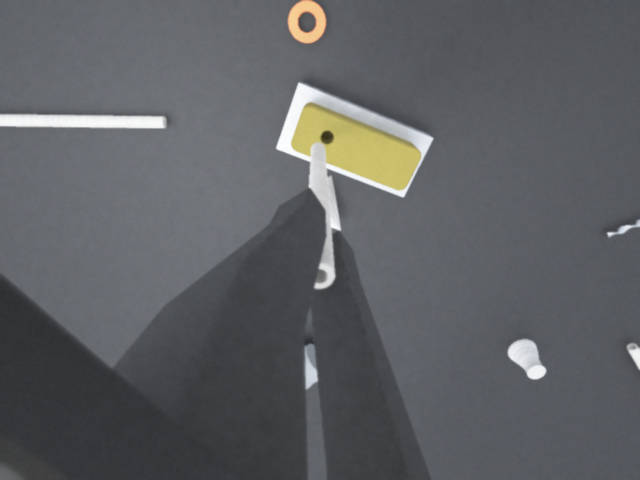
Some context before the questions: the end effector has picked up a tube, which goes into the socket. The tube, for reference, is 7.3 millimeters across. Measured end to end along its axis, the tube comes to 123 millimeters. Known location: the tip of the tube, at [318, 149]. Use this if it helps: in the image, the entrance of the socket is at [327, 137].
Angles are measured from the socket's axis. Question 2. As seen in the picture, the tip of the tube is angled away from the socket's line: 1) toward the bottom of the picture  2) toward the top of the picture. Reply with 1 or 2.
2
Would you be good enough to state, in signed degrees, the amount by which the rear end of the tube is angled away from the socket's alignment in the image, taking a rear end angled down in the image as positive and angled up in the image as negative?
+2°
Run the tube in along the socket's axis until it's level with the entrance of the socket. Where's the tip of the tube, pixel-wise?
[318, 140]
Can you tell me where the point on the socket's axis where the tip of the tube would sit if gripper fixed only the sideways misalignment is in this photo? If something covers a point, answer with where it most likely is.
[327, 146]
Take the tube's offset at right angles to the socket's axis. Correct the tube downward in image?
No
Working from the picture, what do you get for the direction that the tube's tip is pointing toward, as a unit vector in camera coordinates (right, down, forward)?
[0.00, -0.45, 0.90]
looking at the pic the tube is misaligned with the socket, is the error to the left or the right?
to the left
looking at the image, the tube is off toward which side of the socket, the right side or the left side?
the left side
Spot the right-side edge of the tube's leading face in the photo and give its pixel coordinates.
[325, 149]
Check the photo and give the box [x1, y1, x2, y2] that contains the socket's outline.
[320, 130, 334, 144]
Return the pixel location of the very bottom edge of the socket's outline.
[327, 144]
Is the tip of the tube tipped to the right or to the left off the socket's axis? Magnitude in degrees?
Left, 1°
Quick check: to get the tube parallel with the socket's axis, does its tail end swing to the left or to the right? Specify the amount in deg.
Left, 1°
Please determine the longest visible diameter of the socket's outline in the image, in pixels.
14 px
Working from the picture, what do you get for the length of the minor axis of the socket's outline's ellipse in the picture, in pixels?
13 px
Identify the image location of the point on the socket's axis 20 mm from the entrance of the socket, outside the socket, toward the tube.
[327, 145]
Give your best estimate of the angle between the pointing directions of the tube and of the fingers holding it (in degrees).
0°
